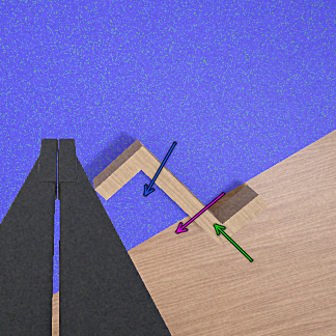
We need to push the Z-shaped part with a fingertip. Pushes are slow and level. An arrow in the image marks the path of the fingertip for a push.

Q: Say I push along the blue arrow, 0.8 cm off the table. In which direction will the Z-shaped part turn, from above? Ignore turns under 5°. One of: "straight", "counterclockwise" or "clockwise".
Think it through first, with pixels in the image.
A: The push goes from (175, 142) to (145, 194).
In the image, it goes mostly down.
The center of mass is at (179, 192).
The push's line passes left of the center of mass.
Pushing down, left of the center of mass, turns it counterclockwise.
Answer: counterclockwise
